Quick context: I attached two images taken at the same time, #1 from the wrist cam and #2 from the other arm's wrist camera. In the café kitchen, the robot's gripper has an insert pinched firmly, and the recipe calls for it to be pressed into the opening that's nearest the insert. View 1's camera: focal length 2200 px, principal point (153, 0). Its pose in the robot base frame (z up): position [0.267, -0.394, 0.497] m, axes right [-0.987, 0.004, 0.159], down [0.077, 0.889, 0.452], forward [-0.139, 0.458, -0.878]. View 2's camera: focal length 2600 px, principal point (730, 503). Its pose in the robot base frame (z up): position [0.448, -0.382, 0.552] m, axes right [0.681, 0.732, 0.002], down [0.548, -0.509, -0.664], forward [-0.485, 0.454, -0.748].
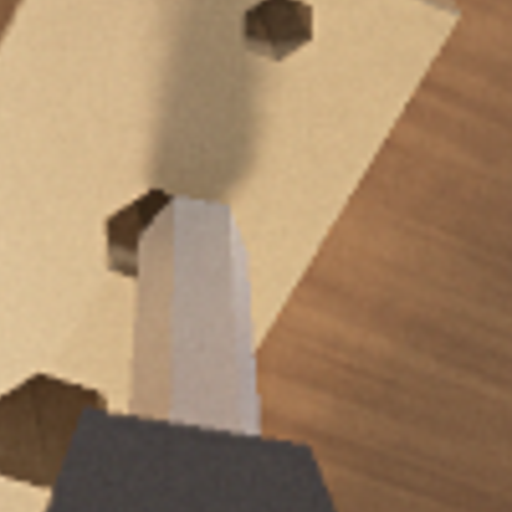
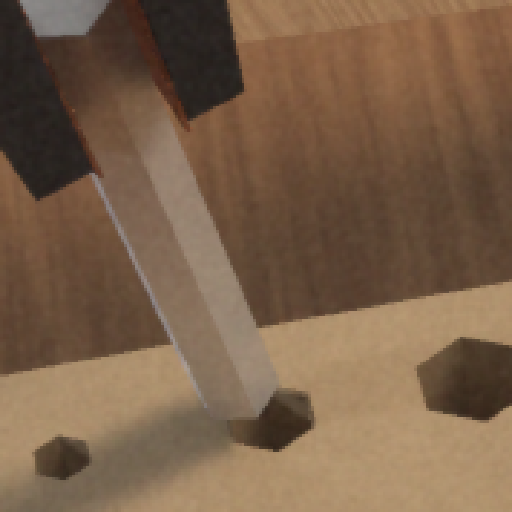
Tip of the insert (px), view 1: (193, 243)
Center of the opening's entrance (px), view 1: (155, 237)
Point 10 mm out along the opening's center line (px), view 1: (171, 291)
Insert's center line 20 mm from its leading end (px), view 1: (193, 319)
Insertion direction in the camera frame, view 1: [-0.16, -0.45, 0.88]
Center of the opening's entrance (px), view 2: (270, 417)
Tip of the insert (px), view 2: (237, 386)
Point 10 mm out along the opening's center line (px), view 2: (260, 363)
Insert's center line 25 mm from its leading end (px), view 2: (193, 289)
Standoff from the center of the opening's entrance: 4.9 mm
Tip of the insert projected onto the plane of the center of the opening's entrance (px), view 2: (242, 412)
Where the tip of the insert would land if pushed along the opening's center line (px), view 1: (185, 217)
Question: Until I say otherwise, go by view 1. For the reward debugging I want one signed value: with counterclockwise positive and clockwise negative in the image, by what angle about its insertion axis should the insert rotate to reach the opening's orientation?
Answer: -17°
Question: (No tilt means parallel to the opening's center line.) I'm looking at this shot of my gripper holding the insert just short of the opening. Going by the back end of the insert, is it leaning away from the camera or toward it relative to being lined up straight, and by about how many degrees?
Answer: Toward the camera, 15°
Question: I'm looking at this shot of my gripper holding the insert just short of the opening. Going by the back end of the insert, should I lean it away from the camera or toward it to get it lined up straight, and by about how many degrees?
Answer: Away from the camera, 15°
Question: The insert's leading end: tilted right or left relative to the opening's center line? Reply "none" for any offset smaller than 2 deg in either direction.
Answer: Right
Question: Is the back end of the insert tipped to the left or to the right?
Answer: left
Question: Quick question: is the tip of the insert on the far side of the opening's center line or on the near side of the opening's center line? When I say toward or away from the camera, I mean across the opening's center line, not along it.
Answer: Near side
